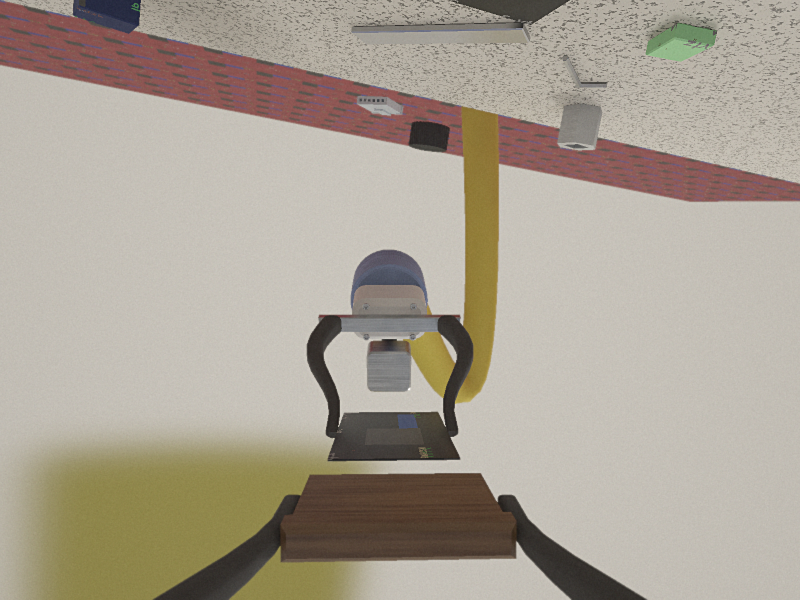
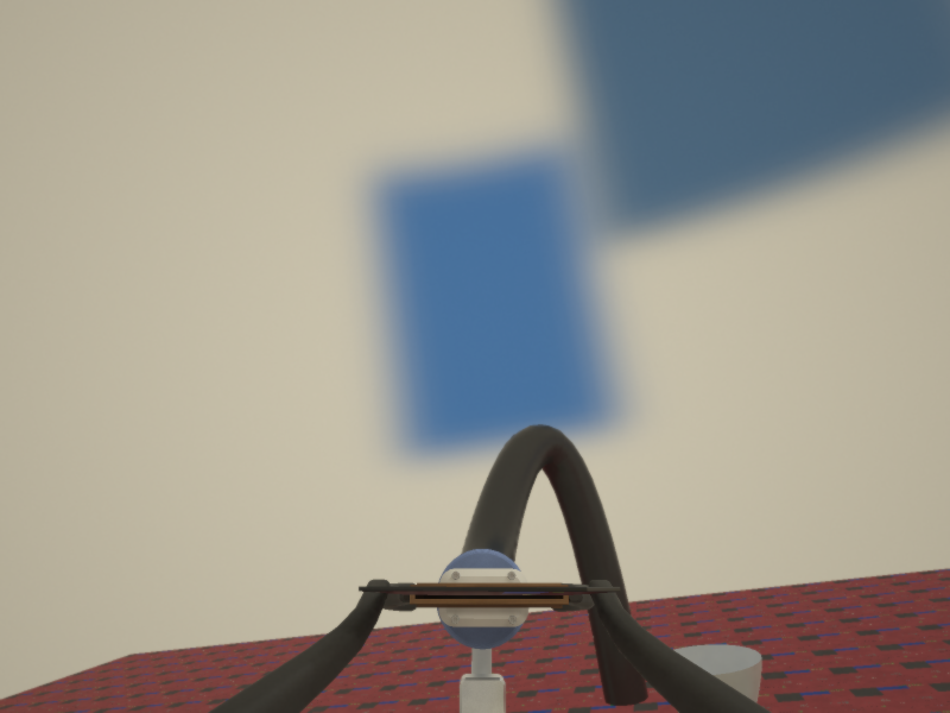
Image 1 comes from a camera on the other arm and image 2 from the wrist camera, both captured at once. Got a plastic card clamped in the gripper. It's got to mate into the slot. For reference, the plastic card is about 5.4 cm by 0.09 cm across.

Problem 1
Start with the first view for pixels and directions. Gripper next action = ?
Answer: It's lined up and straight, so guide it straight in.

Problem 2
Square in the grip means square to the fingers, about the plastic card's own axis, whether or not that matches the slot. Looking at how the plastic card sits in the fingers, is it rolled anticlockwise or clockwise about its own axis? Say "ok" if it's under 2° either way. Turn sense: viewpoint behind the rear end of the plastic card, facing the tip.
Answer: ok
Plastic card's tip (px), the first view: x=394, y=459
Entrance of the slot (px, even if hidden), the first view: x=395, y=483
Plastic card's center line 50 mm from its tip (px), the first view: x=392, y=428
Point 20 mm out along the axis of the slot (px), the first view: x=394, y=464
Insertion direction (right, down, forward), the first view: [0.03, 0.00, -1.00]
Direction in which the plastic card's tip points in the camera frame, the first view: [0.03, 0.00, -1.00]
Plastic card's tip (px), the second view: x=488, y=593
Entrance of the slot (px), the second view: x=488, y=594
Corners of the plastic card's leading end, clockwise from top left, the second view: x=413, y=592, x=564, y=592, x=565, y=595, x=413, y=595
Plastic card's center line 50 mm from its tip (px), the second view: x=488, y=591
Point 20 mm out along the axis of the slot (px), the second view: x=488, y=593
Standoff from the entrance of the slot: 26.4 mm
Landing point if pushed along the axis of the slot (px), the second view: x=488, y=594
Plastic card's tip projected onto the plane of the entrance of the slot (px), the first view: x=395, y=483

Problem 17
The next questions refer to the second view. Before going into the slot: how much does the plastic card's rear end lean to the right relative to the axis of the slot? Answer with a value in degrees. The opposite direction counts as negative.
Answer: 0

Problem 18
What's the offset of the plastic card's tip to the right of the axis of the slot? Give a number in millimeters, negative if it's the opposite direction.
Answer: 0.0
